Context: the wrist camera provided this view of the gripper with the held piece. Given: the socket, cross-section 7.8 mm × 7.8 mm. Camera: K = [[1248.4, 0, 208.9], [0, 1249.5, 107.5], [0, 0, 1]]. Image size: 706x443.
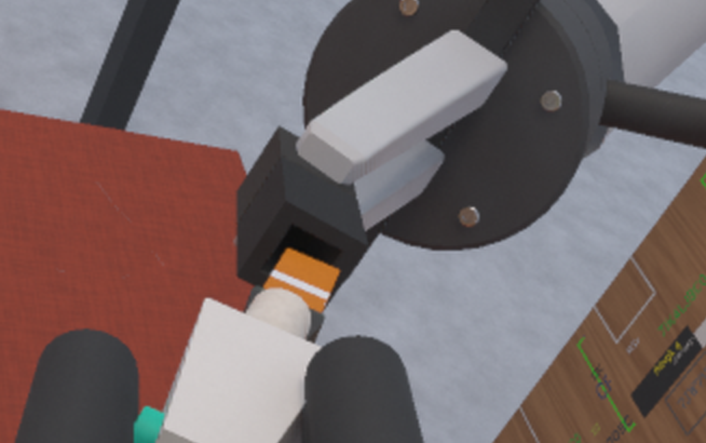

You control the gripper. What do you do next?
Tilt the held piece's tail end 11° right and 10° farther from the camera, pivoting on its tip. Roll it 11° clockwise, as seen from its tail end. Then slide it straight in.
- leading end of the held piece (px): (304, 282)
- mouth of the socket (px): (301, 261)
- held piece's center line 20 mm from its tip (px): (276, 336)
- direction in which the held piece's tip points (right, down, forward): [0.24, -0.18, 0.96]
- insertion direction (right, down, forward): [0.02, -0.32, 0.95]
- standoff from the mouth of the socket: 6 mm
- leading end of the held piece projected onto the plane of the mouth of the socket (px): (301, 261)
